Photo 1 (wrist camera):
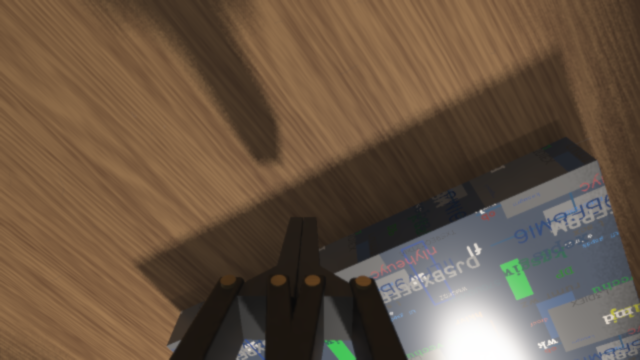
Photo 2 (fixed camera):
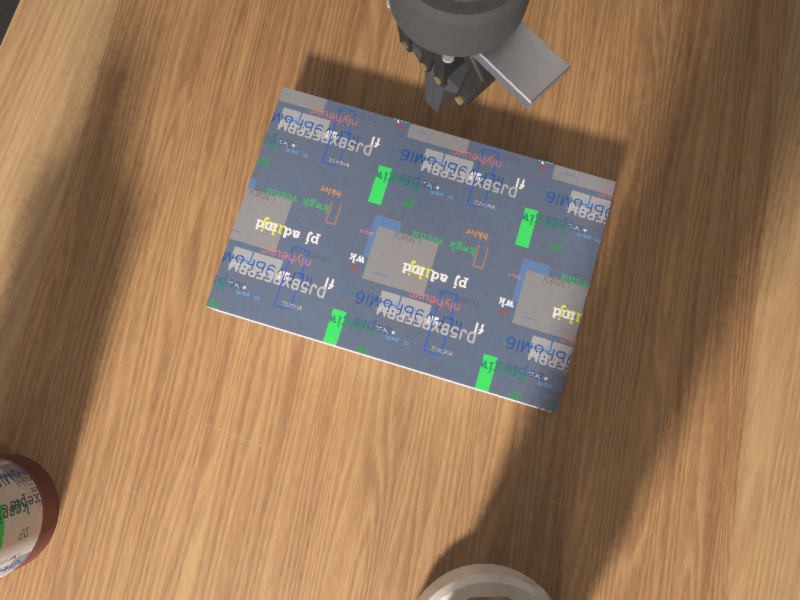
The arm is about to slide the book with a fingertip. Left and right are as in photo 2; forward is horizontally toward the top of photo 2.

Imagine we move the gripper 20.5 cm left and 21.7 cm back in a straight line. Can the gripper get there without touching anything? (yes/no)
no
